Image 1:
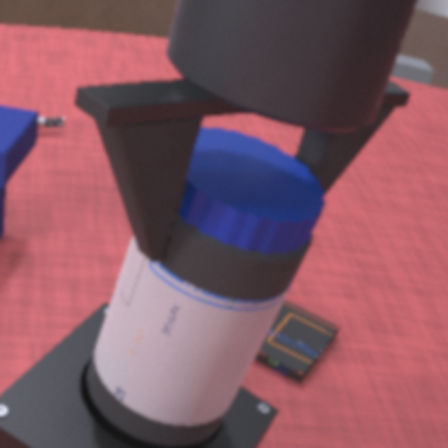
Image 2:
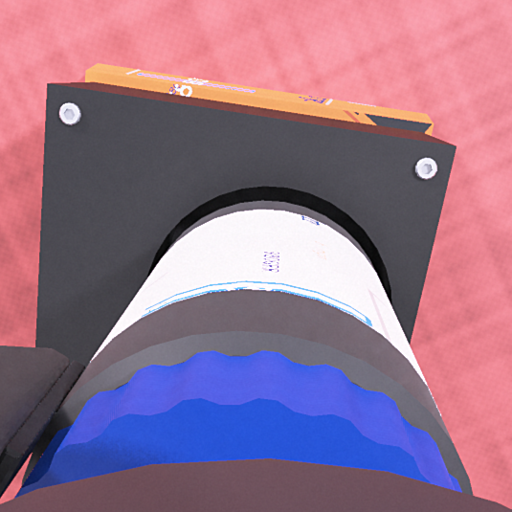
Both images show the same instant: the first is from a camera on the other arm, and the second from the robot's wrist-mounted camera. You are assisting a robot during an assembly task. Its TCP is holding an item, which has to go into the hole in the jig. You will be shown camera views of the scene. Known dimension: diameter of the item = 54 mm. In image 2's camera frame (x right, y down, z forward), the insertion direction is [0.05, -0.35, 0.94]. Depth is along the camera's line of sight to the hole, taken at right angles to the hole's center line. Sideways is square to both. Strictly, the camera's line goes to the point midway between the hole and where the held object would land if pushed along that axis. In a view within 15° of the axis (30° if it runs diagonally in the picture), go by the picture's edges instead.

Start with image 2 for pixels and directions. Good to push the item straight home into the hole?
Yes. It's lined up and straight, so slide it straight in.
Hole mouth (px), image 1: (152, 397)
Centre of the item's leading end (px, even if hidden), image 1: (155, 394)
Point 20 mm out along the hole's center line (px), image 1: (168, 361)
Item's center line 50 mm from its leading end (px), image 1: (196, 297)
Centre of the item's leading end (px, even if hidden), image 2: (265, 317)
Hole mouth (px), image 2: (267, 312)
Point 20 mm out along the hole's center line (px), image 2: (265, 340)
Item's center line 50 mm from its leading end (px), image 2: (257, 408)
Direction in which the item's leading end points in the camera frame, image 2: [0.05, -0.35, 0.94]
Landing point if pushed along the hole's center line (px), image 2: (265, 314)
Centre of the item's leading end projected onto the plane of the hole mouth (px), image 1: (153, 398)
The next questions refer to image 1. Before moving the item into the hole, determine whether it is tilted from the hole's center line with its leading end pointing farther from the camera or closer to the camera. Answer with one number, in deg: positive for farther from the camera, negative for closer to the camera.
0
